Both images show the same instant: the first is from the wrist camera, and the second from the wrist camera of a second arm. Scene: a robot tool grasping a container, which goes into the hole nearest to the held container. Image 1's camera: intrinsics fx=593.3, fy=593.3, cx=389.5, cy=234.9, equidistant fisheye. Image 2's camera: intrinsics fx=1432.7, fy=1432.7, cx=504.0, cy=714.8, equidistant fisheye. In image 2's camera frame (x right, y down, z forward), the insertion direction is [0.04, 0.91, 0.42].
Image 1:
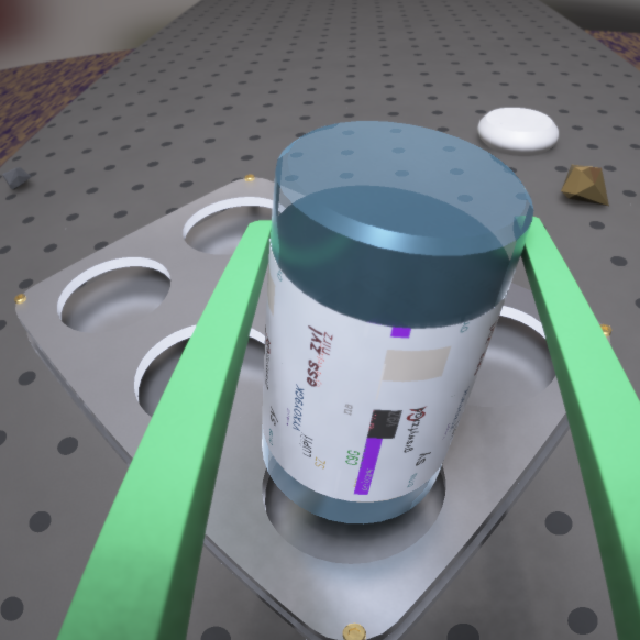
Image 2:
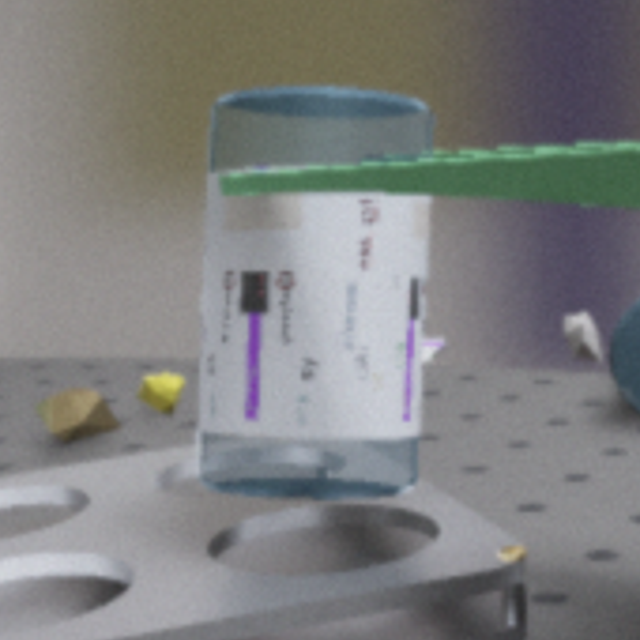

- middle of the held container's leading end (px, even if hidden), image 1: (351, 450)
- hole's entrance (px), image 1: (353, 482)
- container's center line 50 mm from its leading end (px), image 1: (379, 315)
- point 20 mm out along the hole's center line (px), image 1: (348, 440)
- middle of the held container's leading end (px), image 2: (307, 487)
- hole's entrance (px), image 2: (323, 536)
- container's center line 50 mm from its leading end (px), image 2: (315, 262)
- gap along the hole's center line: 11.1 mm
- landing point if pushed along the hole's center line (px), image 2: (311, 535)
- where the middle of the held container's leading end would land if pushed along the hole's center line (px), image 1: (353, 473)

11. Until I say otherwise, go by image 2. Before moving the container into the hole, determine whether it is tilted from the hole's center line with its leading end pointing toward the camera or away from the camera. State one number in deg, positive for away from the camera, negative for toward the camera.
-9

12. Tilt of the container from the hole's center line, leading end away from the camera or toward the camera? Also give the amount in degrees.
toward, 9 deg

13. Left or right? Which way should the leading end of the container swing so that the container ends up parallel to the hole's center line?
right

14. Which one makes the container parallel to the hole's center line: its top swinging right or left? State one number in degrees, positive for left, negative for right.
6

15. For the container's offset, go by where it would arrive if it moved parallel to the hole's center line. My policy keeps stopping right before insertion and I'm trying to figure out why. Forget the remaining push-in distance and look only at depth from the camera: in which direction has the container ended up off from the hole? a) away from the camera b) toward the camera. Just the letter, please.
a

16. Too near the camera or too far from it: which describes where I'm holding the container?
Too far from it.

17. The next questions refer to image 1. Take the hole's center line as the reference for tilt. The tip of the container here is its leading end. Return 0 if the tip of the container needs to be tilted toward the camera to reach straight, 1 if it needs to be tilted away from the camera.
0

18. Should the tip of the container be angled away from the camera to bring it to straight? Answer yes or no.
no
